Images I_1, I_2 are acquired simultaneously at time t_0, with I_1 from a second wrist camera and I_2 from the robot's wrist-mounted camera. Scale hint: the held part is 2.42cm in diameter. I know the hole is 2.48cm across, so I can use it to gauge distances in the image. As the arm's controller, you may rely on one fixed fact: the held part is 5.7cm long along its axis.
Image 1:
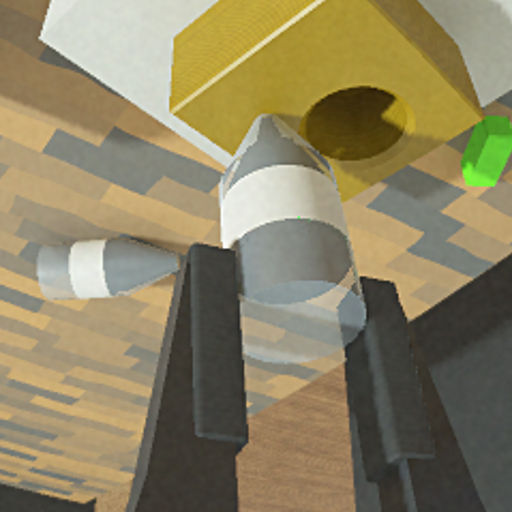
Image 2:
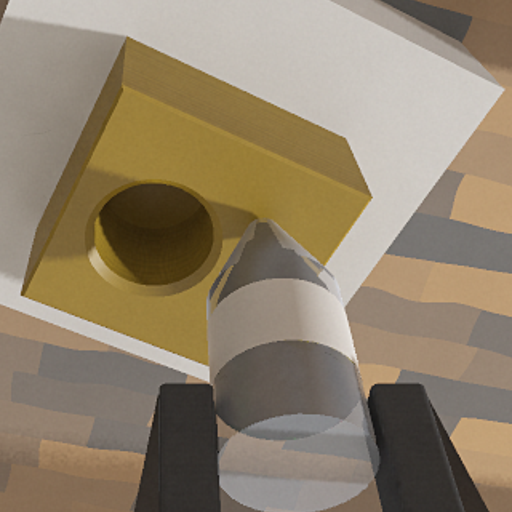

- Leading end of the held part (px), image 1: (267, 123)
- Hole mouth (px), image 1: (357, 130)
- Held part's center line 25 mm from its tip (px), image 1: (279, 199)
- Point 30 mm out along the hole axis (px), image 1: (374, 232)
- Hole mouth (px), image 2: (153, 240)
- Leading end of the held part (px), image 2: (262, 229)
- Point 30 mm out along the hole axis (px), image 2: (152, 331)
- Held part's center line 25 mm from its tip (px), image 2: (275, 316)
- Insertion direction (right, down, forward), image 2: [0.00, -0.52, 0.85]
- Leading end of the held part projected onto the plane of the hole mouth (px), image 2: (261, 225)
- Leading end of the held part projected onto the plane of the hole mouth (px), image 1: (266, 118)
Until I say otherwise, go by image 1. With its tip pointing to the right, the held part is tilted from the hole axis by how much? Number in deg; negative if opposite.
-4
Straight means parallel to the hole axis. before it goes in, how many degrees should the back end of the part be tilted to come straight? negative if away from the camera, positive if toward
-6°
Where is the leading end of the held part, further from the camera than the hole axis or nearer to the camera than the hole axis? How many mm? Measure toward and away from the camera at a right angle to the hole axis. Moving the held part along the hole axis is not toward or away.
7.8 mm nearer
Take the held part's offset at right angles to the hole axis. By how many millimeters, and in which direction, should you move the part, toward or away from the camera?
7.8 mm away from the camera
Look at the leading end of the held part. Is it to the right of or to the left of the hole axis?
Left
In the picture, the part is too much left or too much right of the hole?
Too much left
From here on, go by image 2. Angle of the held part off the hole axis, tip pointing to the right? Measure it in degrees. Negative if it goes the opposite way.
1
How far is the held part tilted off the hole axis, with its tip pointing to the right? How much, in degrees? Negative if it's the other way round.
1
